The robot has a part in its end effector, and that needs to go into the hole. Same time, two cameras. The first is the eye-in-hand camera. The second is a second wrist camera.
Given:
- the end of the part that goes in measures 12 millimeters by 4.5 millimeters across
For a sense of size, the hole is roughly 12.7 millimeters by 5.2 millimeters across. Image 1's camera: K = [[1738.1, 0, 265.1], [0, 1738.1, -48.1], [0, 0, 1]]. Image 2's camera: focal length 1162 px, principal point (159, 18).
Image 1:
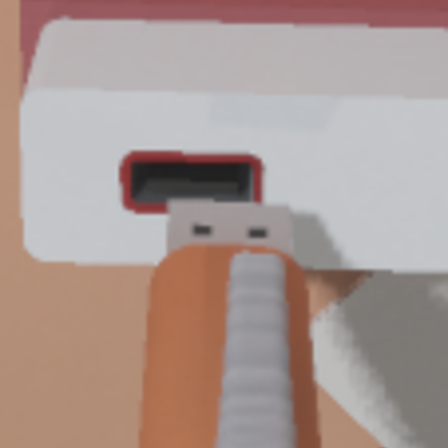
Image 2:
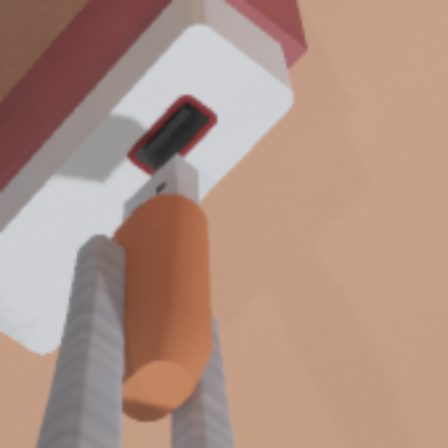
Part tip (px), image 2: (160, 187)
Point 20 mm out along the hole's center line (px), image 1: (183, 292)
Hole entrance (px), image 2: (172, 137)
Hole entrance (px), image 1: (192, 183)
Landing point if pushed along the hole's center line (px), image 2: (160, 158)
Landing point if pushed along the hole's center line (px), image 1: (230, 176)
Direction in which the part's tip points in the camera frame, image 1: [-0.02, -0.39, 0.92]
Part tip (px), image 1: (228, 220)
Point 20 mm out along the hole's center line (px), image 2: (173, 207)
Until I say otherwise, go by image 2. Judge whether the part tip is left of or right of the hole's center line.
Left
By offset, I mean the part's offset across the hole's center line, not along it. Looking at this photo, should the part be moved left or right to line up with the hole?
It should be moved right.
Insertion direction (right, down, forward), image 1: [0.00, -0.38, 0.92]
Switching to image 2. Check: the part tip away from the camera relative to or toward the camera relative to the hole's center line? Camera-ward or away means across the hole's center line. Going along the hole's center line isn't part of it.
Away
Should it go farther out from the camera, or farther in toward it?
Farther in toward the camera, 4 mm.
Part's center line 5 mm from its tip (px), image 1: (228, 247)
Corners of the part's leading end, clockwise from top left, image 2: (122, 203), (176, 152), (199, 170), (145, 221)
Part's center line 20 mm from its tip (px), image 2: (158, 268)
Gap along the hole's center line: 9 mm
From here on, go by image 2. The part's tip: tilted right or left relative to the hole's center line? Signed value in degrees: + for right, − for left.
1
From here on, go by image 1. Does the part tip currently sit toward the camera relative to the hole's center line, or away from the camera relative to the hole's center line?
Toward
